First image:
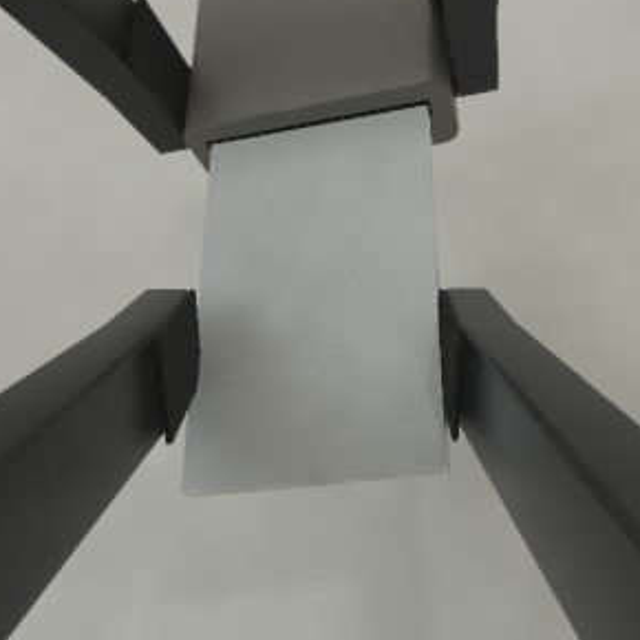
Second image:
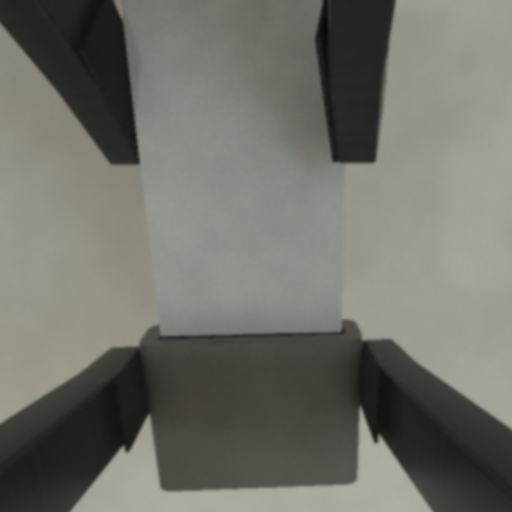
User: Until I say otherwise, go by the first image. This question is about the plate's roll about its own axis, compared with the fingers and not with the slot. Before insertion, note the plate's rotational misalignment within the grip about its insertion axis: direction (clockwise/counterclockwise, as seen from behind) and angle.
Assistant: Counterclockwise, 16°
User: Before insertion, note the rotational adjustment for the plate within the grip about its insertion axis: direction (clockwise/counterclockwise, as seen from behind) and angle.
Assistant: Clockwise, 16°
